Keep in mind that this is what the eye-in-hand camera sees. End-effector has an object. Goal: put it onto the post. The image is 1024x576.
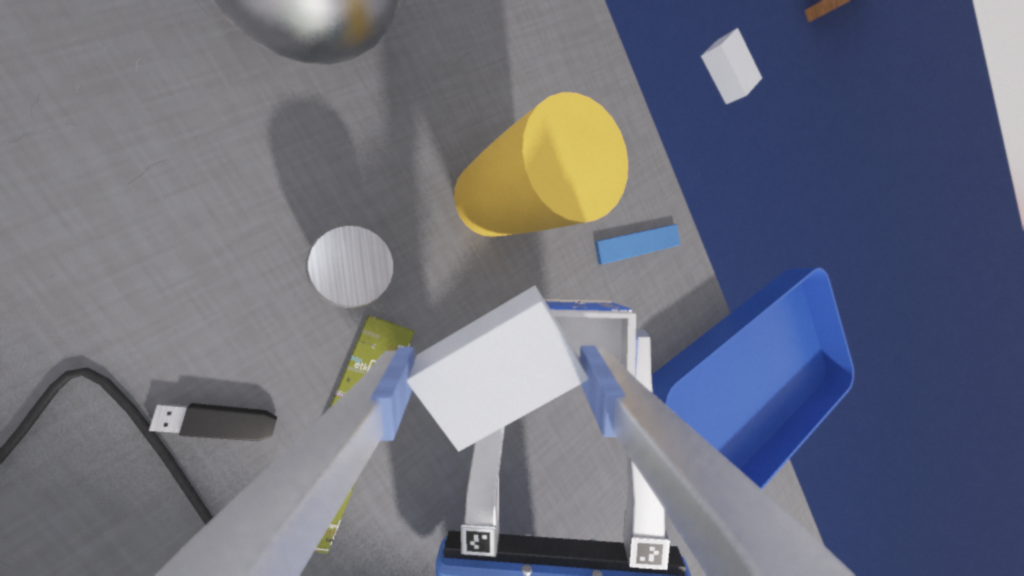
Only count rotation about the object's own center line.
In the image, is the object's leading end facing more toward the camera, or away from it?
away
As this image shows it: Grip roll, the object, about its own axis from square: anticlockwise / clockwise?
anticlockwise
